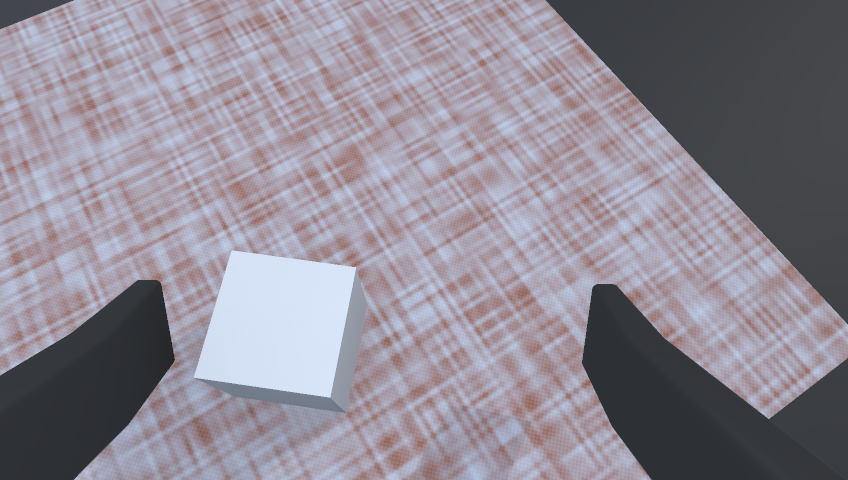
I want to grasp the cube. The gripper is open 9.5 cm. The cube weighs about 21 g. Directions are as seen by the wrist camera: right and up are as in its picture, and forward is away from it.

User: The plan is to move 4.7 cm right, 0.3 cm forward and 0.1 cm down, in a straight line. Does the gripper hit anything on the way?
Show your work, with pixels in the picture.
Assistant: Path of the gripper's tip: (378, 324) to (581, 325)
Height above the table: 2.3 cm to 2.0 cm
After 1.0 cm, a finger hits the cube at (205, 382).
Answer: Yes

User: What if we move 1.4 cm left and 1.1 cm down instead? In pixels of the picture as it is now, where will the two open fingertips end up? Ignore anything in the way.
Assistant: (106, 369) and (525, 372)
